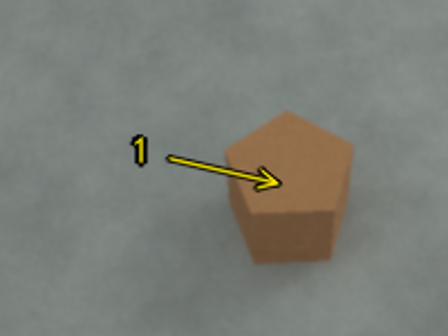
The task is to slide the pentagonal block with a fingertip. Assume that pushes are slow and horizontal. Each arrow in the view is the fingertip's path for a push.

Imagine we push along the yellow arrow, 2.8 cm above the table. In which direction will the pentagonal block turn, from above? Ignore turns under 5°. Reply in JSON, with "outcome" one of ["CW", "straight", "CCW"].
{"outcome": "straight"}
